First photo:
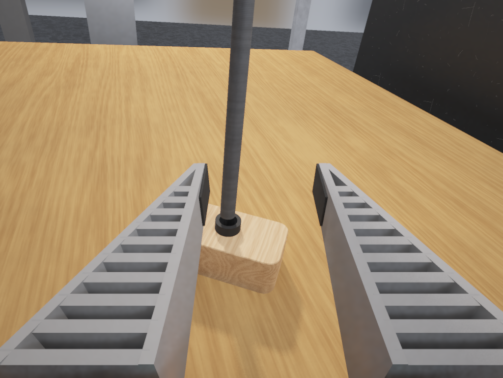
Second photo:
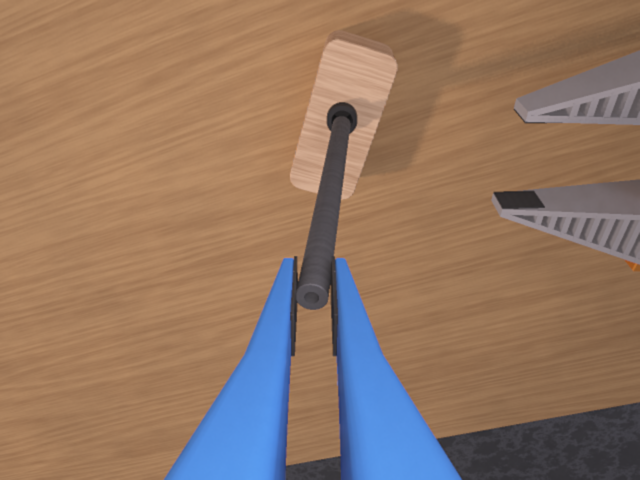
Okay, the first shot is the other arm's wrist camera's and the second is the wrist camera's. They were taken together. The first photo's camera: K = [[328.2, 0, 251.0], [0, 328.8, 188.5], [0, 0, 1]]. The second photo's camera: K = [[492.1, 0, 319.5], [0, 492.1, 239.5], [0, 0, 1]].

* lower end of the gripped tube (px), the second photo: (341, 125)
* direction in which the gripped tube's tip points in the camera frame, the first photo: [-0.10, 0.84, 0.53]
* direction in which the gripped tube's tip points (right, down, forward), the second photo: [0.10, -0.53, 0.84]
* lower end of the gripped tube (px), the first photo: (227, 215)
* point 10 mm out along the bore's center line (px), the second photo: (341, 127)
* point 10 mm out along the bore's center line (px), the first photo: (229, 207)
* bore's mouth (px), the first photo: (228, 219)

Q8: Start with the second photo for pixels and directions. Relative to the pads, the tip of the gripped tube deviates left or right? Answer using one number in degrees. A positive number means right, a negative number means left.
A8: 6
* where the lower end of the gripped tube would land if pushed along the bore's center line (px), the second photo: (341, 122)

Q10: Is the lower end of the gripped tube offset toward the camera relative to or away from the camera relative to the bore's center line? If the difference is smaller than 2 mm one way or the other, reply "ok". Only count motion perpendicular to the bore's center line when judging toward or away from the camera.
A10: ok

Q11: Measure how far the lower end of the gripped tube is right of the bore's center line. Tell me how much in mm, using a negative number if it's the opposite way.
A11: -0.2
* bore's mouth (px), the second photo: (342, 121)
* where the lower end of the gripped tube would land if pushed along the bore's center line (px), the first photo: (227, 219)

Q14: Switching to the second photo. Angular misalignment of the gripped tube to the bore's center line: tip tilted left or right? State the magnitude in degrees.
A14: right, 3°

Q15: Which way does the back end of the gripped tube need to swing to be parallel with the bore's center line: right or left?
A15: right
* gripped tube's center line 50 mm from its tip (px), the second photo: (334, 165)
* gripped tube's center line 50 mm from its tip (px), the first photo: (233, 137)
